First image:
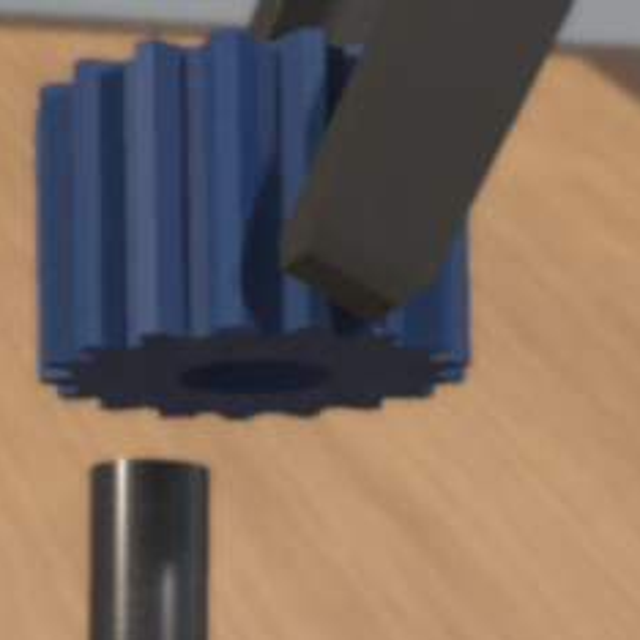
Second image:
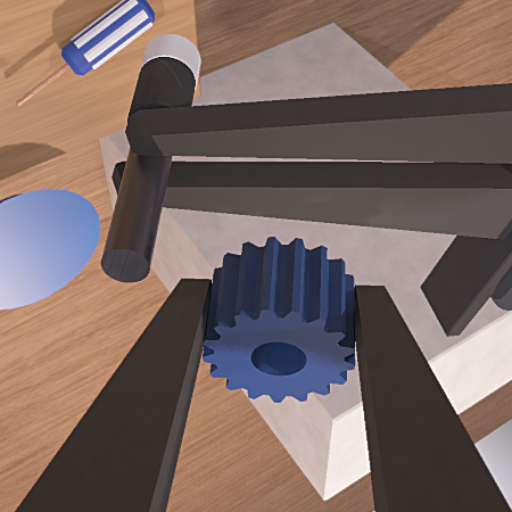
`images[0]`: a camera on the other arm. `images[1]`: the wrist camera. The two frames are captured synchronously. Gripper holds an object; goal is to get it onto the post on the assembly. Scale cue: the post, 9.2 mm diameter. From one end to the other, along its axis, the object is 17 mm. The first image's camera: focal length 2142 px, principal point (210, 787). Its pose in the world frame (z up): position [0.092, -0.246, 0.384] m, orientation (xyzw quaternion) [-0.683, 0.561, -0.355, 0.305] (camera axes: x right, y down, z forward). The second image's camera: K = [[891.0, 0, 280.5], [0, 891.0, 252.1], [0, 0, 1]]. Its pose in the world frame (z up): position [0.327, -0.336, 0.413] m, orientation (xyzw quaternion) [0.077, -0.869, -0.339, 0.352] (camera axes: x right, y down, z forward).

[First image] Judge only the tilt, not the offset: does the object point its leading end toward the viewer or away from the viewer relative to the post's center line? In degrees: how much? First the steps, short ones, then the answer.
Leading end at (254, 377)
10 mm back along its center line: (251, 218)
If it were straight, that would be at (254, 218)
The difference has a component of 0.1 px away from the viewer
At about 4.69 px/mm, that's 0.1 / 4.69 = 0.0 mm
Its tail end leans asin(0.0 / 10) = 0° that way
=> 0°
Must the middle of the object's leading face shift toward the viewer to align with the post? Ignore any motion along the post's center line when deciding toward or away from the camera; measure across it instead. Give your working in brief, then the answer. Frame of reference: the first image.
The first image: leading end at (254, 377), post at (149, 469)
The second image: leading end at (283, 286), post at (125, 266)
Let g be the gap along the axis, d the offset away from the first image's camera, and s the offset to the right in the first image
s ≈ 7.1 mm
In the first image it looks 5.7 mm out along the axis: 0.99 g - 0.17 d = 5.7
In the second image it looks 29.4 mm across the axis (right is positive): -1.0 d + 0.09 s = 29.4
Solving: g = 0.8 mm, d = -28.8 mm
=> No
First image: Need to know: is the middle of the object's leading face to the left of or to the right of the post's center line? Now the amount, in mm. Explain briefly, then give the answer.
Leading end at (254, 377), post at (149, 469)
Gap along the axis ≈ 0.7 mm
Pushed straight on, it lands at (254, 389)
Its miss has a component of 102.7 px to the right
Scale that way ≈ 14.5 px/mm
Offset = 102.7 / 14.5 = 7.1 mm
=> 7.1 mm right
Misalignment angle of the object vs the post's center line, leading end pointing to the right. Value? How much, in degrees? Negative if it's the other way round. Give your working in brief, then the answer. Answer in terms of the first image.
Leading end at (254, 377)
10 mm back along its center line: (251, 218)
If it were straight, that would be at (254, 218)
The difference has a component of 3.6 px to the left
At about 16.03 px/mm, that's 3.6 / 16.03 = 0.2 mm
Its tail end leans asin(0.2 / 10) = 1° that way, so its leading end points to the right
=> +1
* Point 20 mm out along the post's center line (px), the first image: (151, 206)
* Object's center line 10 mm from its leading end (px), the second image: (280, 328)
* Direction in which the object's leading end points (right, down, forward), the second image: [0.05, -0.73, 0.69]
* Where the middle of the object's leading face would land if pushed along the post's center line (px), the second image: (283, 283)
